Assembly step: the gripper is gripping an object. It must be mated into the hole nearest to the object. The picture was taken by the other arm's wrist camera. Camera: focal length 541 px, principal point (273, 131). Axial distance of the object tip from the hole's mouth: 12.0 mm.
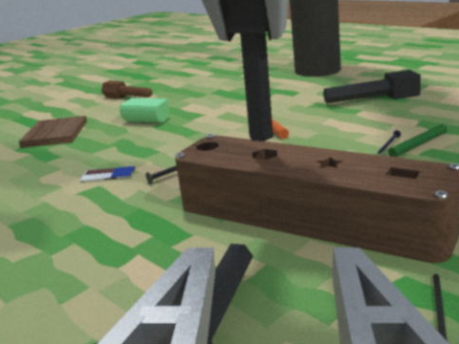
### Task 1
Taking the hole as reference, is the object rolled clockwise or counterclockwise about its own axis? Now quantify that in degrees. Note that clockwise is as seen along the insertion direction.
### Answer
counterclockwise, 13°
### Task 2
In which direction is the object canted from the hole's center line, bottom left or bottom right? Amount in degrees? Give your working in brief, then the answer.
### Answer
Bottom at (261, 136)
50 mm back along its center line: (255, 59)
If it were straight, that would be at (253, 59)
The difference has a component of 1.3 px right
At about 1.67 px/mm, that's 1.3 / 1.67 = 0.8 mm
Its rear end leans asin(0.8 / 50) = 1° that way, so its bottom points left
So: left, 1°
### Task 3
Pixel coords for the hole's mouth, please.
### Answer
(264, 154)
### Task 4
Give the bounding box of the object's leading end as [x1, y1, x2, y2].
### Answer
[249, 132, 273, 141]
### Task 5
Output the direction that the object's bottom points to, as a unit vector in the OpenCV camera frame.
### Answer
[0.07, 0.93, 0.36]
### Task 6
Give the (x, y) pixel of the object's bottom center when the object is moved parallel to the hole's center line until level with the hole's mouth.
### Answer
(262, 154)
